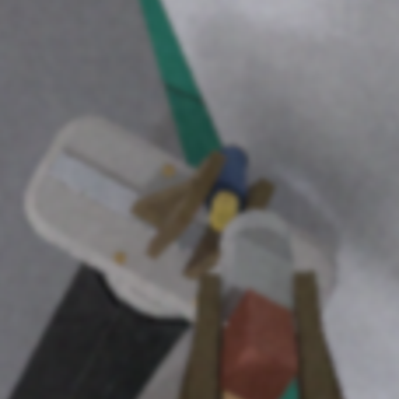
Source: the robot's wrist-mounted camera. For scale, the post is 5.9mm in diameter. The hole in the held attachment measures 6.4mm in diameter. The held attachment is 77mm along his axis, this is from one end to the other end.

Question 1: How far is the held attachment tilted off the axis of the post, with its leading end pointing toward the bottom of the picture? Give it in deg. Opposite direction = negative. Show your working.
Leading end at (256, 244)
50 mm back along its center line: (257, 319)
If it were straight, that would be at (257, 303)
The difference has a component of 16.3 px toward the bottom of the picture
At about 5.34 px/mm, that's 16.3 / 5.34 = 3.1 mm
Its rear end leans asin(3.1 / 50) = 4° that way, so its leading end points toward the top of the picture
Answer: -4
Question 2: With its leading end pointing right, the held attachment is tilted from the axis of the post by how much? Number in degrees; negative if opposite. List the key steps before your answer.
Leading end at (256, 244)
50 mm back along its center line: (257, 319)
If it were straight, that would be at (257, 303)
The difference has a component of 0.1 px left
At about 5.57 px/mm, that's 0.1 / 5.57 = 0.0 mm
Its rear end leans asin(0.0 / 50) = 0° that way
Answer: 0
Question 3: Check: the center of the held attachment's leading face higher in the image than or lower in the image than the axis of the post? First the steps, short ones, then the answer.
Leading end at (256, 244), post at (223, 219)
Gap along the axis ≈ 3.4 mm
Pushed straight on, it lands at (256, 241)
Its miss has a component of 22.1 px toward the bottom of the picture
Scale that way ≈ 4.23 px/mm
Offset = 22.1 / 4.23 = 5.2 mm
Answer: lower
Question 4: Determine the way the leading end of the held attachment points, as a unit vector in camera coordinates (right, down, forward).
[-0.03, -0.26, 0.96]
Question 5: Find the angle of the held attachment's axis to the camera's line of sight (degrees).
16 degrees
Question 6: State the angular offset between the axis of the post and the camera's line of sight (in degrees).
11 degrees
